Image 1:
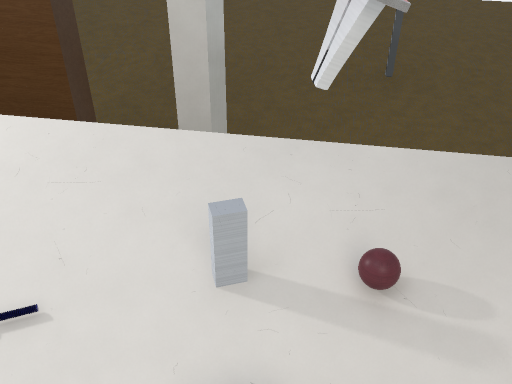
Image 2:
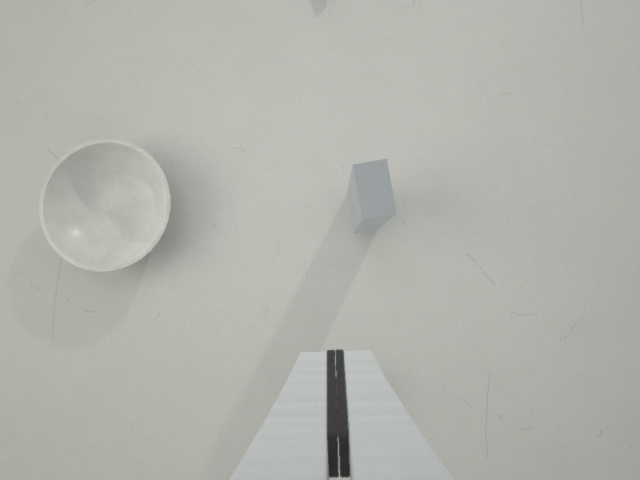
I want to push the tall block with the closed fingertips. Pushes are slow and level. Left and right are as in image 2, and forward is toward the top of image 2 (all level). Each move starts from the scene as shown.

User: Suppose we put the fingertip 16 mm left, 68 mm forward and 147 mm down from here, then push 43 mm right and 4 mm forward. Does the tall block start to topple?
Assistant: Yes

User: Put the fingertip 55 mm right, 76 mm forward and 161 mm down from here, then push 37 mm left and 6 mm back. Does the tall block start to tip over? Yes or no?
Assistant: Yes
